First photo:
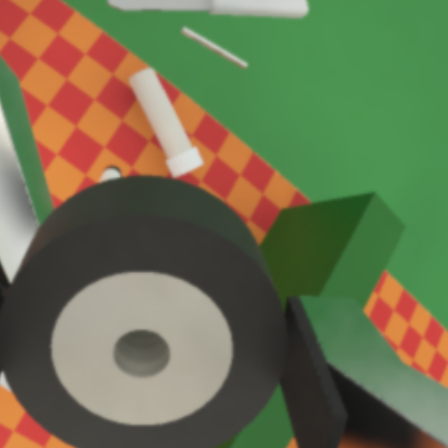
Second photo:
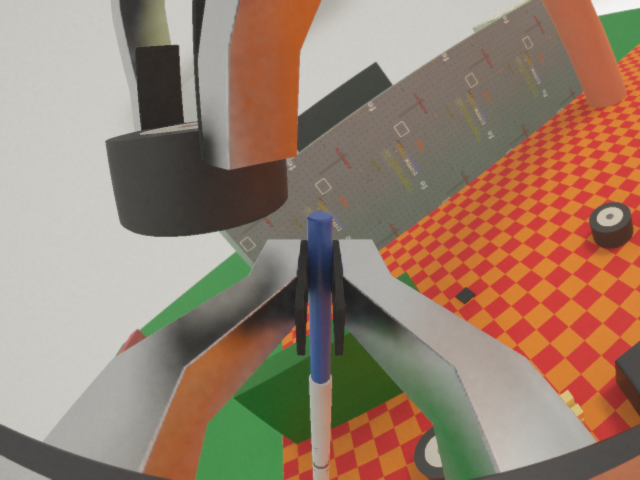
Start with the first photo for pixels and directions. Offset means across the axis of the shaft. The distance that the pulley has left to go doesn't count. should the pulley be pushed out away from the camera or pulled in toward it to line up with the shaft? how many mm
pushed out away from the camera, 25.0 mm
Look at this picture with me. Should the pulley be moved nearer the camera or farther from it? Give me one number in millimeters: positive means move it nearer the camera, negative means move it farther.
-25.0 mm
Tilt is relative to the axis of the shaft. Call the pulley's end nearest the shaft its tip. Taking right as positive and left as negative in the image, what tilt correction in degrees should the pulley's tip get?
1.8°
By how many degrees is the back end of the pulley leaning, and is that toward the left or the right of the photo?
1.8°, toward the right.
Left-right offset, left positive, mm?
-14.6 mm
